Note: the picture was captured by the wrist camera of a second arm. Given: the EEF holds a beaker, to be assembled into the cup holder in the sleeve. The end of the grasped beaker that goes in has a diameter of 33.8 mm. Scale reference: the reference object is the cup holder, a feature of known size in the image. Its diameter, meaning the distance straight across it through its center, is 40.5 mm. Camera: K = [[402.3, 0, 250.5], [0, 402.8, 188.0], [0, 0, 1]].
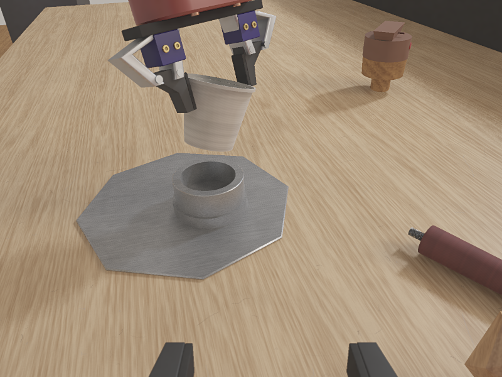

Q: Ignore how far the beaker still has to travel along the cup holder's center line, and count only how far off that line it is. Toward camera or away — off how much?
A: 2.4 mm toward the camera.
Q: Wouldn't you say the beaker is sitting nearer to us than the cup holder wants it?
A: Yes
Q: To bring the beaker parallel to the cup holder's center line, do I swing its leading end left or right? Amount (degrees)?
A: Right, 14°
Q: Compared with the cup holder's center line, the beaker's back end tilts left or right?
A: Right
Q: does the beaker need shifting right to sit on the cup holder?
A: no
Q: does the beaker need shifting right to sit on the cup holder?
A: no
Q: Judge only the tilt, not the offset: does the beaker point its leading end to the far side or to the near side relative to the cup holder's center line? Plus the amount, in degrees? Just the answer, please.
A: Near side, 13°
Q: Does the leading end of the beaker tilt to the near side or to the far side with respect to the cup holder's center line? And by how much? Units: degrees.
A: Near side, 13°
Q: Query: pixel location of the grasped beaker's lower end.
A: (208, 144)
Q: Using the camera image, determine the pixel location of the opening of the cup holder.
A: (208, 175)
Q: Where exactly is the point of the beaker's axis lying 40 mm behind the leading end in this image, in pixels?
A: (218, 85)
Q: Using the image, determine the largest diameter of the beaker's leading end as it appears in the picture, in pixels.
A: 49 px
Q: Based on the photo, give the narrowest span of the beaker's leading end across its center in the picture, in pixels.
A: 12 px
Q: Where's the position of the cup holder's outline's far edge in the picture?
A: (206, 161)
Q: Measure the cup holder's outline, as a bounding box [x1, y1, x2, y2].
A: [180, 161, 235, 190]
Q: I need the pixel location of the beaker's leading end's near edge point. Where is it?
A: (210, 150)
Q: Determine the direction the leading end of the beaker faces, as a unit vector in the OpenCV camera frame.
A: [-0.19, 0.93, 0.33]
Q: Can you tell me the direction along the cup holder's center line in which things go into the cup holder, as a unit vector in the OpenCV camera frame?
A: [0.02, 0.83, 0.56]
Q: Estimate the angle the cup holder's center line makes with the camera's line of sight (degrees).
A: 58°
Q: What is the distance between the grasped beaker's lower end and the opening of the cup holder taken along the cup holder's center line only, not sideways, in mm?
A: 26.7 mm
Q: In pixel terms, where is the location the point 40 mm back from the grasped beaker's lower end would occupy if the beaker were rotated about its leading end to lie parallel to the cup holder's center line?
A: (203, 87)
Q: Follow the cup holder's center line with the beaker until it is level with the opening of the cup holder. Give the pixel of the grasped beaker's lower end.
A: (211, 176)
